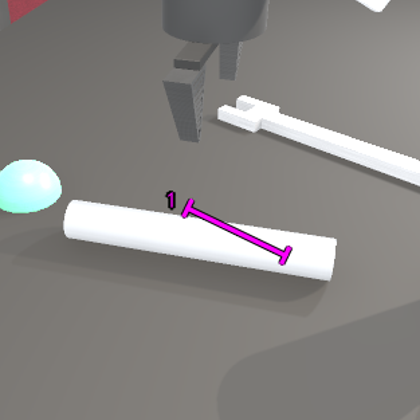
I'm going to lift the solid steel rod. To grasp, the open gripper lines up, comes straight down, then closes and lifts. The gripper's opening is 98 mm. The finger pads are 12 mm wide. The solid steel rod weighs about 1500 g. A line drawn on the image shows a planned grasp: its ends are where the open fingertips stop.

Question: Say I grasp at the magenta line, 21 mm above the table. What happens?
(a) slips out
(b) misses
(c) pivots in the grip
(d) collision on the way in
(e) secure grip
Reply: d
